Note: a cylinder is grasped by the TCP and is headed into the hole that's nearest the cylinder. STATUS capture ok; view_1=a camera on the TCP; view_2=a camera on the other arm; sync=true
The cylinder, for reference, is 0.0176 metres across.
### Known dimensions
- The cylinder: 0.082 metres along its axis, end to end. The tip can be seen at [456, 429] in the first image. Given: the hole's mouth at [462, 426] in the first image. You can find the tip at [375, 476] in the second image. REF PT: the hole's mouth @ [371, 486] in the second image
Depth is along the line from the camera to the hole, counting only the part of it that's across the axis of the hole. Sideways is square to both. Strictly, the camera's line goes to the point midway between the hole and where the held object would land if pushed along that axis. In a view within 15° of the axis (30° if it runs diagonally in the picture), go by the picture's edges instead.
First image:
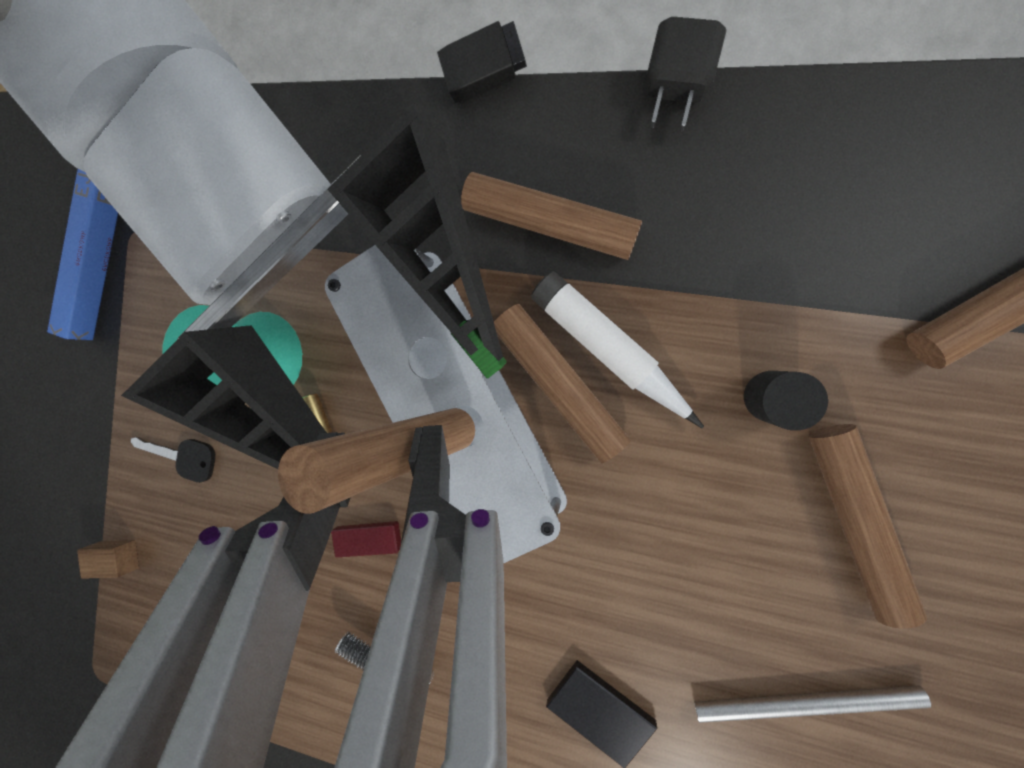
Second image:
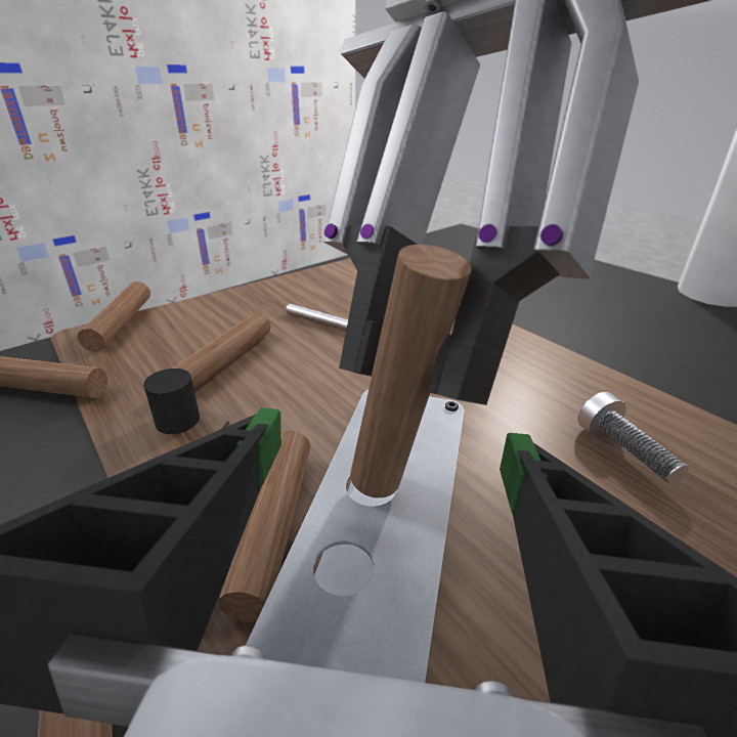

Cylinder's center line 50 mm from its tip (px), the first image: [382, 453]
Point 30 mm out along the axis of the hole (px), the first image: [439, 437]
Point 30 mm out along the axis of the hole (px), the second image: [373, 419]
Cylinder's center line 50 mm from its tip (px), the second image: [406, 365]
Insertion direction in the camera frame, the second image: [-0.01, 0.85, 0.53]
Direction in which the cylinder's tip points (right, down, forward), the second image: [-0.15, 0.77, 0.62]
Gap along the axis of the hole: 5.3 mm
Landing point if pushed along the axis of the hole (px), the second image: [374, 487]
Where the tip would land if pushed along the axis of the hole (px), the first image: [460, 427]
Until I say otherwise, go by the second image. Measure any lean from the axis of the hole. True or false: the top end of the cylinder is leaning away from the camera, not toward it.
False
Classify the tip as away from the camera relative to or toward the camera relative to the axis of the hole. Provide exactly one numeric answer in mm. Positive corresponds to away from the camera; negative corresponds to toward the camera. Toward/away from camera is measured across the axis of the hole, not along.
-0.5
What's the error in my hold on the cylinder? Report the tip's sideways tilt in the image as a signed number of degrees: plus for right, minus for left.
-9°
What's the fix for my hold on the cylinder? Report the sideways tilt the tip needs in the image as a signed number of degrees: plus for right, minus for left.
9°
